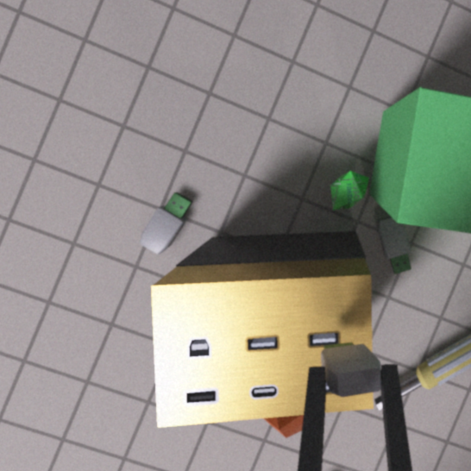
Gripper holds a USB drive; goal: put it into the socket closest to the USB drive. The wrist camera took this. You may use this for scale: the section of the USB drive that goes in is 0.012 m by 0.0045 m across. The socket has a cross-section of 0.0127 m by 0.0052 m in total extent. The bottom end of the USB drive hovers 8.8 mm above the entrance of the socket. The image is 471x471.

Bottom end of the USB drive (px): [338, 349]
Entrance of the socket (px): [324, 339]
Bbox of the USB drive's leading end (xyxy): [323, 341, 352, 357]
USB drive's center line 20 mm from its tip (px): [348, 364]
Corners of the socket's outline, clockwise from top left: [309, 334], [338, 332], [338, 344], [309, 346]
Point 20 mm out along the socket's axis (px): [324, 366]
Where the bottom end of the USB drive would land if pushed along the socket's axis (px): [337, 338]
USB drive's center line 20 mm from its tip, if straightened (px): [340, 380]

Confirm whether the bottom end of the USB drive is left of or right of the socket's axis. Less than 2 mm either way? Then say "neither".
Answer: Right

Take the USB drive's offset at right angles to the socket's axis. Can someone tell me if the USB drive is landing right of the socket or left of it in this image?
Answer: It's landing right of it.

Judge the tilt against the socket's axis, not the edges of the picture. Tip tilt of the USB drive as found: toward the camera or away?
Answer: As found, the tip is tilted 14° away from the camera.

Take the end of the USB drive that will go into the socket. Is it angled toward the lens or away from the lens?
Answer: Away from the lens

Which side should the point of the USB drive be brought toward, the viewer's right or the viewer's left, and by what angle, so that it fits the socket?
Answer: The viewer's right, 9°
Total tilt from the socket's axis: 17 degrees
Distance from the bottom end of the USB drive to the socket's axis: 6.0 mm
